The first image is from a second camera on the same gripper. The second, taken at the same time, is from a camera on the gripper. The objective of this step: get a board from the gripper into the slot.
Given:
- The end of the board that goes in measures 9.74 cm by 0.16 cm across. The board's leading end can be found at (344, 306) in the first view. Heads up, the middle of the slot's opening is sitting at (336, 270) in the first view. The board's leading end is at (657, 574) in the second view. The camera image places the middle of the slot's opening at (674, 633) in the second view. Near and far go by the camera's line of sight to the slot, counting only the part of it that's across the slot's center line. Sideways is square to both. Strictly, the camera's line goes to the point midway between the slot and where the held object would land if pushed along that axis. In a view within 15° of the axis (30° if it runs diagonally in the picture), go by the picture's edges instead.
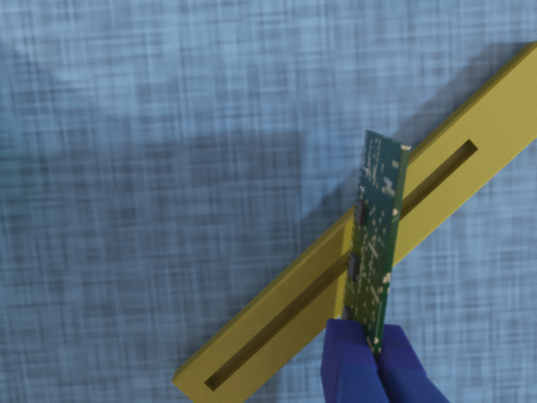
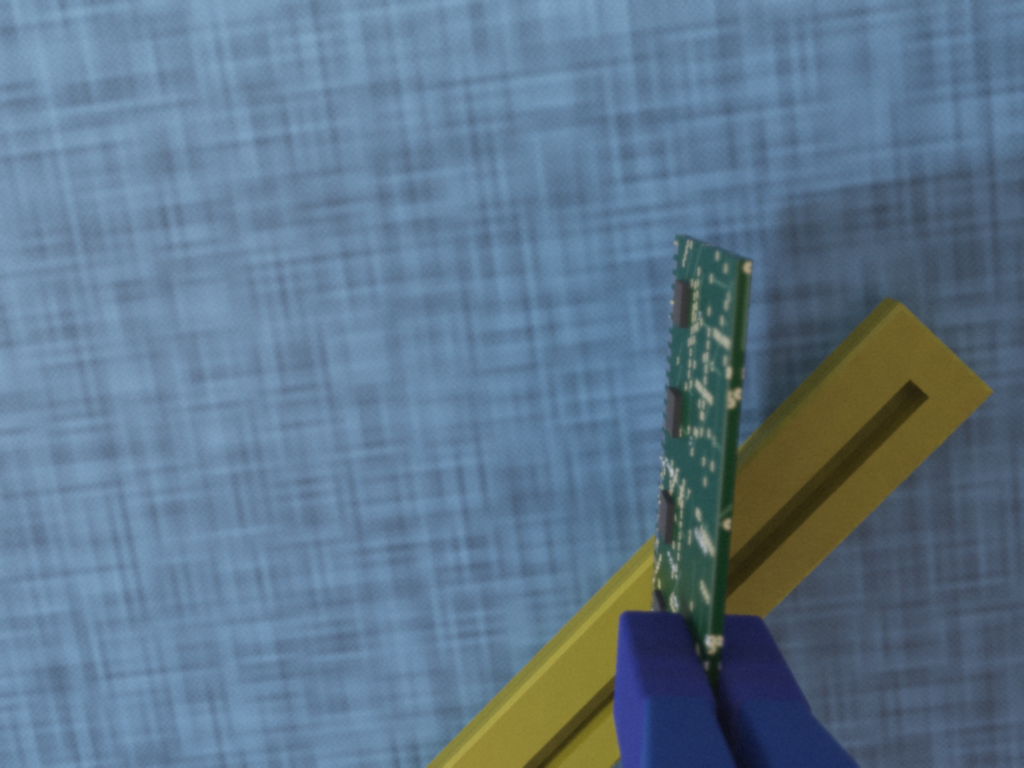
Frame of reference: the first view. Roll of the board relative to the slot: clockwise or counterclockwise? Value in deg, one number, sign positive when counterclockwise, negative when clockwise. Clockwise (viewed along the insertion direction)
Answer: 40
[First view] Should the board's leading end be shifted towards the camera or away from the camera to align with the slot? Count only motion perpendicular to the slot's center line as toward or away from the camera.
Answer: towards
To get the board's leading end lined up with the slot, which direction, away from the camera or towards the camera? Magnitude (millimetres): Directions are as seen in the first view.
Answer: 10.1 mm towards
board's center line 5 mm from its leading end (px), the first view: (346, 313)
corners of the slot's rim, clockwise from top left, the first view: (204, 381), (467, 139), (477, 150), (214, 391)
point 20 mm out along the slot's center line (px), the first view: (346, 294)
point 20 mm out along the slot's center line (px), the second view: (693, 694)
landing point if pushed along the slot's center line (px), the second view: (656, 569)
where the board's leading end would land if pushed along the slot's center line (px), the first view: (343, 304)
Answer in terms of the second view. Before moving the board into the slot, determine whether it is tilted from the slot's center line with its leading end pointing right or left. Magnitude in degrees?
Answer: 1° left
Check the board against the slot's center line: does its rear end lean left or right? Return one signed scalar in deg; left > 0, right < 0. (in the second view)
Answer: -1
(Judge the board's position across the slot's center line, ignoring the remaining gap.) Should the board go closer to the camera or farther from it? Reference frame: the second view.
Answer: Farther
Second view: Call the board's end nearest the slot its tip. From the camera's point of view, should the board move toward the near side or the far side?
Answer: Toward the far side.
